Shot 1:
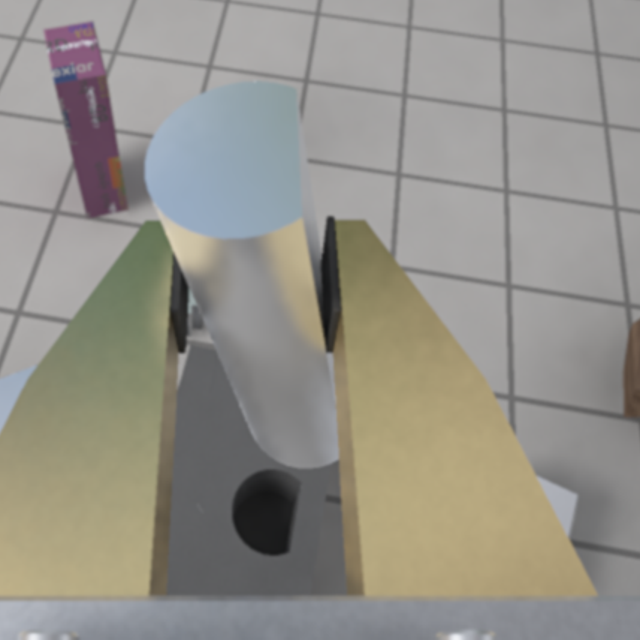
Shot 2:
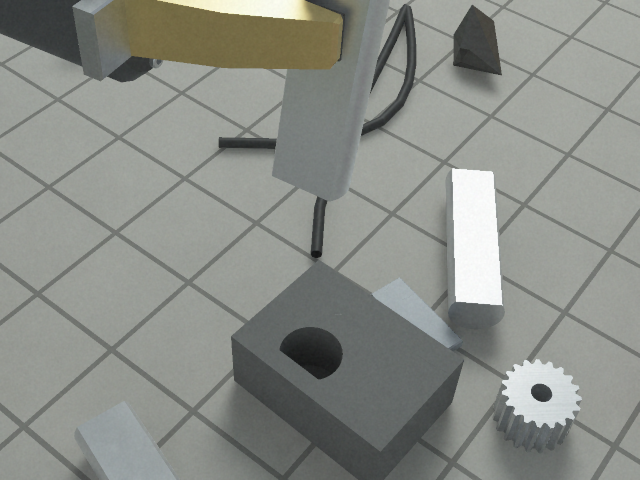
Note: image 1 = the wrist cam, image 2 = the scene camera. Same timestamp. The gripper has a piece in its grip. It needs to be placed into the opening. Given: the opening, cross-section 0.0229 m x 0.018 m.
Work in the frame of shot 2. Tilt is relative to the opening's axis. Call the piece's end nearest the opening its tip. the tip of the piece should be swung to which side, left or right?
right
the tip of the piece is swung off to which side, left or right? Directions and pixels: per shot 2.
left
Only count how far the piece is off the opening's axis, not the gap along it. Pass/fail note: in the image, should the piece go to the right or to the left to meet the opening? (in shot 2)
To the right
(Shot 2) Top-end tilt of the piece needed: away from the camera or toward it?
The top end needs tilting 9° toward the camera.
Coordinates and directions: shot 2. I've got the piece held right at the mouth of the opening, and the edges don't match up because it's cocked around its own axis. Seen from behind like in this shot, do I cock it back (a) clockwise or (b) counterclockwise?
a
